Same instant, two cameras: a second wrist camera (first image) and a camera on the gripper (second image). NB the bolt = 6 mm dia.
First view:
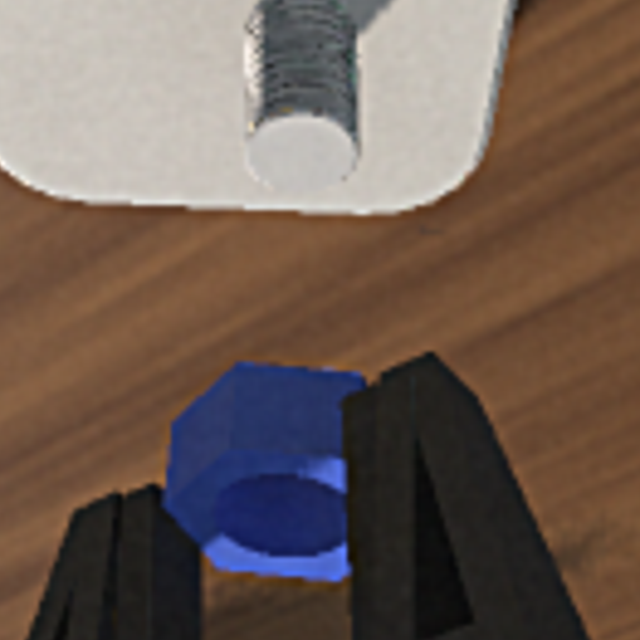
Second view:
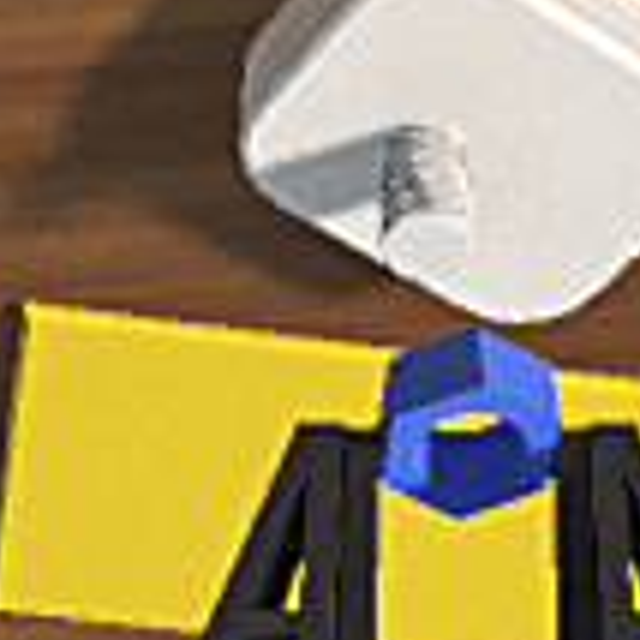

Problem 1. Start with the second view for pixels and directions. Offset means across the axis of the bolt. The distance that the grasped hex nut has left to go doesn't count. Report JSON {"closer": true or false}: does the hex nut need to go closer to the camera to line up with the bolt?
{"closer": false}

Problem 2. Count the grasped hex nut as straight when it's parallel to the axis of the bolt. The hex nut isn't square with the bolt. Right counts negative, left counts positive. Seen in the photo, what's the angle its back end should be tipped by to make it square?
3.8°

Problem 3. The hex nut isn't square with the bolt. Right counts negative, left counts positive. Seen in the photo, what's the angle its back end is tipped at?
-3.8°

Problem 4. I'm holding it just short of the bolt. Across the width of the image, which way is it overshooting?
To the right.

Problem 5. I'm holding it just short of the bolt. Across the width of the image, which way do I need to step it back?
To the left.

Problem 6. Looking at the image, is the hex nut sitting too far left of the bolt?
No
